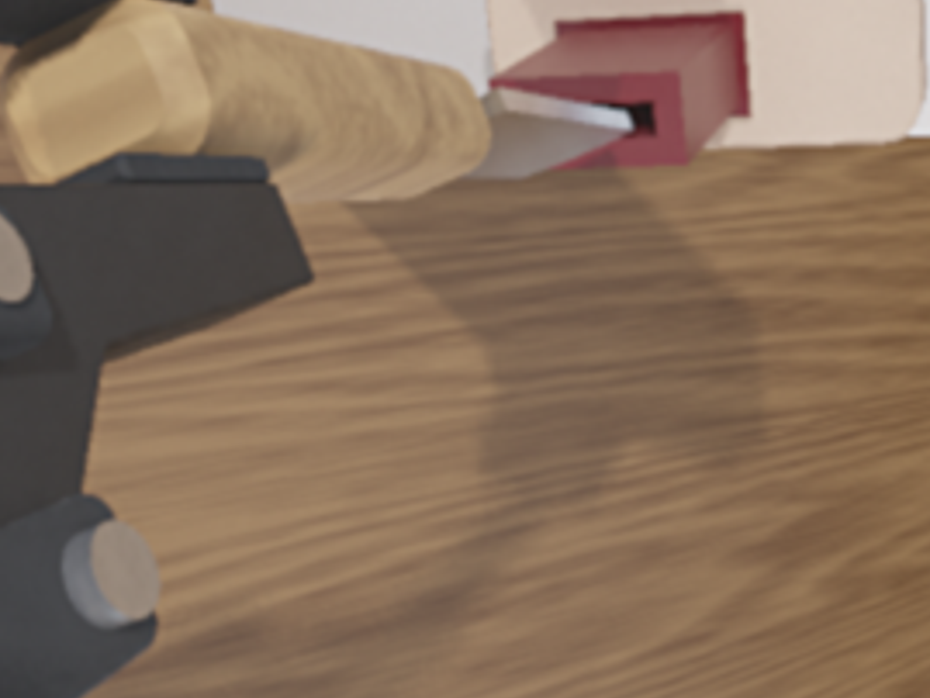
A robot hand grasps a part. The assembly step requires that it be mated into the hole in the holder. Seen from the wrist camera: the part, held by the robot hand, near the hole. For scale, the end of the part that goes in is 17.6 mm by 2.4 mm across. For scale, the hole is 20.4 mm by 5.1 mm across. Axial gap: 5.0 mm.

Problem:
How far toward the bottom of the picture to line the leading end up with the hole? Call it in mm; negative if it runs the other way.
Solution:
-2.5
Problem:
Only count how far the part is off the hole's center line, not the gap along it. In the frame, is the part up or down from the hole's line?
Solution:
It's down from the line in the frame.
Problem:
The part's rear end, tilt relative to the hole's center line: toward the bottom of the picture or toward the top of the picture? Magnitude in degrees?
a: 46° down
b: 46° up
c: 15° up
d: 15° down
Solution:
c
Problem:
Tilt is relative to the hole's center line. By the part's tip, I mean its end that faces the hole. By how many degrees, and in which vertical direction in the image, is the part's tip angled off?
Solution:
15° down
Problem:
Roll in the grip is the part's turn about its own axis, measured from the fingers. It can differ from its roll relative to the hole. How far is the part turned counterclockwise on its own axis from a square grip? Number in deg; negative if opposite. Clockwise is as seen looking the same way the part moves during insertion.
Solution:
0
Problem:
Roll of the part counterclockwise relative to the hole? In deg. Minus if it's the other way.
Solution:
21
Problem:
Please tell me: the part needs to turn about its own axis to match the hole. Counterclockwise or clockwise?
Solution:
clockwise
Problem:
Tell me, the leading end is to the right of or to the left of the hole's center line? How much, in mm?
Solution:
right, 1.3 mm
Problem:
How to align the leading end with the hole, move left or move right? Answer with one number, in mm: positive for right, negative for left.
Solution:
-1.3
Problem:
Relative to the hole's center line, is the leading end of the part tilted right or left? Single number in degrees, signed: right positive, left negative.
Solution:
-1
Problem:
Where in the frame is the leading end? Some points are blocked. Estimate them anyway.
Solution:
[586, 147]
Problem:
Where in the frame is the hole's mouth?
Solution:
[587, 122]
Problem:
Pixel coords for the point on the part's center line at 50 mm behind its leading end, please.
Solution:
[473, 137]
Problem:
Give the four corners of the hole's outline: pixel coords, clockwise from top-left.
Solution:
[519, 107], [652, 102], [655, 137], [523, 141]
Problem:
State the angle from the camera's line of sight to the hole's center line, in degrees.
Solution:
21°
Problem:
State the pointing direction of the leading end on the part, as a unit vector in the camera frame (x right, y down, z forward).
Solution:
[0.19, -0.10, 0.98]
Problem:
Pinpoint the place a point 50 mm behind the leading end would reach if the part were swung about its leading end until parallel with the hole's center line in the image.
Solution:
[463, 254]
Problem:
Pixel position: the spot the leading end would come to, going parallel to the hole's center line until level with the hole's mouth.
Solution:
[596, 139]
